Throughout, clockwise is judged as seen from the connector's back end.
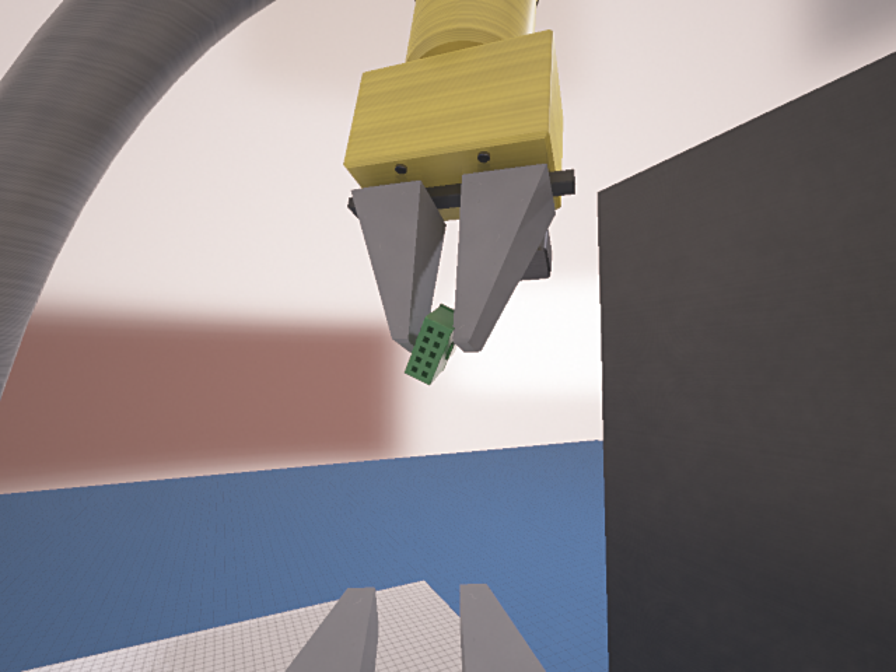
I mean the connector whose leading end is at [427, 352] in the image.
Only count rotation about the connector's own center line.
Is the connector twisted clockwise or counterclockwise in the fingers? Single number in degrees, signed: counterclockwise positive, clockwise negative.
+28
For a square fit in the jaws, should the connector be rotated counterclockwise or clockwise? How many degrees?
Clockwise, 28 deg
